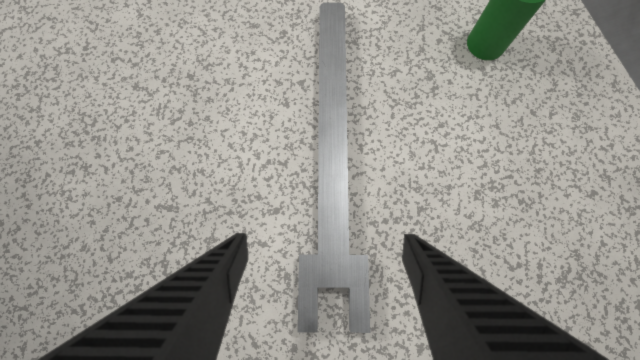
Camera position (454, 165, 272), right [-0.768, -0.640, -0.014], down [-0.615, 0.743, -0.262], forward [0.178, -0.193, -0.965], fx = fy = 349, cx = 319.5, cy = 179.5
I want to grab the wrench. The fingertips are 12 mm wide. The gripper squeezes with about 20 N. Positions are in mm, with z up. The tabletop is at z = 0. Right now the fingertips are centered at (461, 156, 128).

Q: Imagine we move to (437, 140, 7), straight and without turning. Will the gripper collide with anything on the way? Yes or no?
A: Yes

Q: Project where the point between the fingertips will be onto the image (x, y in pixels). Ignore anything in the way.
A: (364, 262)

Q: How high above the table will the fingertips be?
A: 7 mm
